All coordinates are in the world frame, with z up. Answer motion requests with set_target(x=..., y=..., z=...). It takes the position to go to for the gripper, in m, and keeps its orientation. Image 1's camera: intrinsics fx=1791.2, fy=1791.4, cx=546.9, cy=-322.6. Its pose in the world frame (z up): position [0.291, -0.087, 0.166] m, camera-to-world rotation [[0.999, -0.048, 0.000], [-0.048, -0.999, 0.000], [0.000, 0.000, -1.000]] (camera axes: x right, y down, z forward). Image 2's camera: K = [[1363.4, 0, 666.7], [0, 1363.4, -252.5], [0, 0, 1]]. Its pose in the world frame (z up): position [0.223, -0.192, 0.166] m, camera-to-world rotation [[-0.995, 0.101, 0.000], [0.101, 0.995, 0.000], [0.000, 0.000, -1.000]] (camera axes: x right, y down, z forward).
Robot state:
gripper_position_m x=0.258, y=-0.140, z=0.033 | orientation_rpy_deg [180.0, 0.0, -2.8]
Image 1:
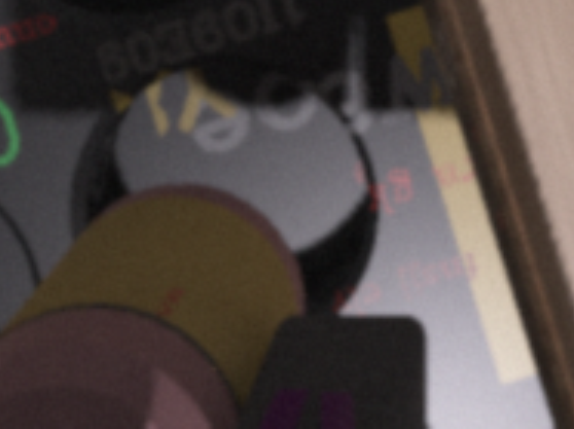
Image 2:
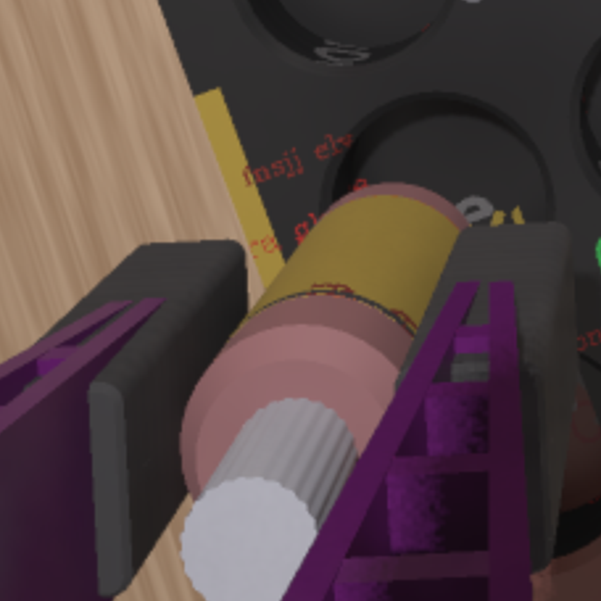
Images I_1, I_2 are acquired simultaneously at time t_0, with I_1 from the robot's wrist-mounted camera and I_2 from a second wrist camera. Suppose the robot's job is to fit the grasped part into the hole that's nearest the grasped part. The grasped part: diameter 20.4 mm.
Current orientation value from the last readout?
[180.0, 0.0, -2.8]

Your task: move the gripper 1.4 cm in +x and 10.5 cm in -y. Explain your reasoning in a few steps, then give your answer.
Now at x=0.258, y=-0.140, z=0.033
Move by x=0.014, y=-0.105, z=0.000
x: 0.258 + 0.014 = 0.272
y: -0.140 - 0.105 = -0.245
z: 0.033 + 0.000 = 0.033
=> set_target(x=0.272, y=-0.245, z=0.033)

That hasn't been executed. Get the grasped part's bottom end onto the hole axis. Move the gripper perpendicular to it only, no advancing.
set_target(x=0.257, y=-0.139, z=0.033)
